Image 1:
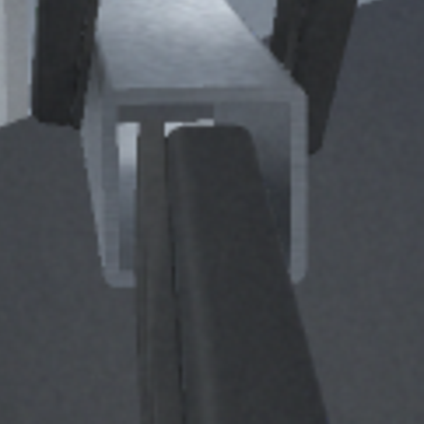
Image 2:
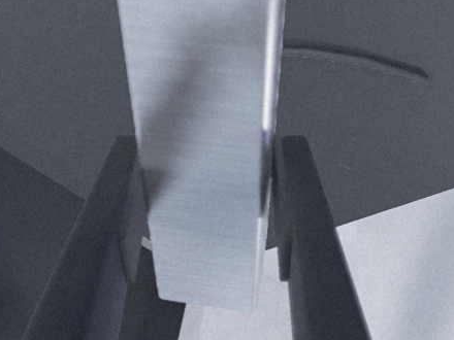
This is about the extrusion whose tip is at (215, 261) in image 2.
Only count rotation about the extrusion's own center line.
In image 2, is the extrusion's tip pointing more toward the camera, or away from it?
away
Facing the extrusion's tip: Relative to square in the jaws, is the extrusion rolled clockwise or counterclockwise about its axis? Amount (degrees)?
counterclockwise, 9 degrees
